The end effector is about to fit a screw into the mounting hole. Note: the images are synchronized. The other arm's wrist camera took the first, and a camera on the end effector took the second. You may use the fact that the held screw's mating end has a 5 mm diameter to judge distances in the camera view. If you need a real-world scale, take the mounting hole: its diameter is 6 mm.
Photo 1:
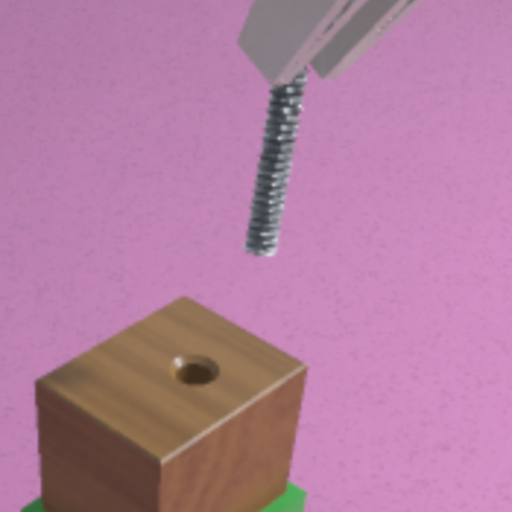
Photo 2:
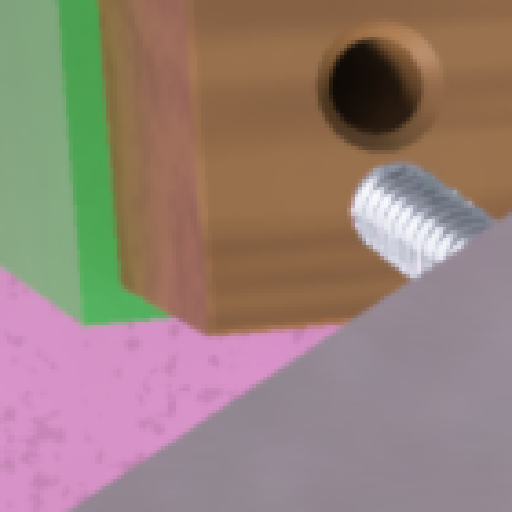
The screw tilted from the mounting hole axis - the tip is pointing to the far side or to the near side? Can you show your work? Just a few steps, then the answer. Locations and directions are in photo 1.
If it were straight, the screw would be seen about 60° from end-on
It's seen about 75° from end-on
Its back end leans 75 - 60 = 15° to the far side, so its tip points to the near side
Answer: near side

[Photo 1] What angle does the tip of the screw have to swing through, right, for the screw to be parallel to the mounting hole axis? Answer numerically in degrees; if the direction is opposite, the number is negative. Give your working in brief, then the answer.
Tip at (259, 251)
20 mm back along its center line: (285, 99)
If it were straight, that would be at (276, 110)
The difference has a component of 9.0 px right
At about 7.63 px/mm, that's 9.0 / 7.63 = 1.2 mm
Its back end leans asin(1.2 / 20) = 3° that way, so its tip points left
Answer: 3

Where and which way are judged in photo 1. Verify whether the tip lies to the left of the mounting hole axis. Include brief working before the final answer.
Tip at (259, 251), mounting hole at (194, 369)
Gap along the axis ≈ 21.2 mm
Pushed straight in, it lands at (244, 373)
Its miss has a component of 50.3 px right
Scale that way ≈ 6.28 px/mm
Offset = 50.3 / 6.28 = 8.0 mm
Answer: no
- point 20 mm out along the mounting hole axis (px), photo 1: (203, 255)
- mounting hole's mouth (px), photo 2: (381, 86)
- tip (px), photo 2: (393, 204)
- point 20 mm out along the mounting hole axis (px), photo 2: (491, 100)
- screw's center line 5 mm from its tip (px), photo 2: (433, 234)
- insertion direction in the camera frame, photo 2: [-0.44, -0.16, 0.88]
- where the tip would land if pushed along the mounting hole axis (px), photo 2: (288, 175)
